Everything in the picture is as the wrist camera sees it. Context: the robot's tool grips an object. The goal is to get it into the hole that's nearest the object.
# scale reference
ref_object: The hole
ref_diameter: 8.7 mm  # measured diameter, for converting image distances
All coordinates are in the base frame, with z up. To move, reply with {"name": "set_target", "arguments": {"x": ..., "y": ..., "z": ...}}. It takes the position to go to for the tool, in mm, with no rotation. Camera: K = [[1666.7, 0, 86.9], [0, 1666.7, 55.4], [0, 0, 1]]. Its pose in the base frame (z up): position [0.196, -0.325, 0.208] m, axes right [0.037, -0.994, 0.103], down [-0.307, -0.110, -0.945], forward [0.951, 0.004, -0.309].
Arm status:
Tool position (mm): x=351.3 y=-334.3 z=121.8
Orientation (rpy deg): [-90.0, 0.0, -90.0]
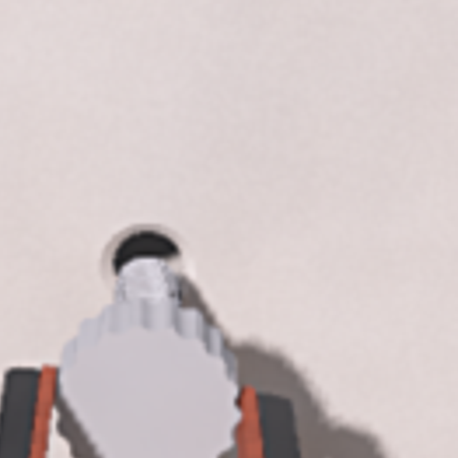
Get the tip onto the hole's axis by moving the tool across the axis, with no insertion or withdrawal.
{"name": "set_target", "arguments": {"x": 351.3, "y": -334.3, "z": 121.8}}
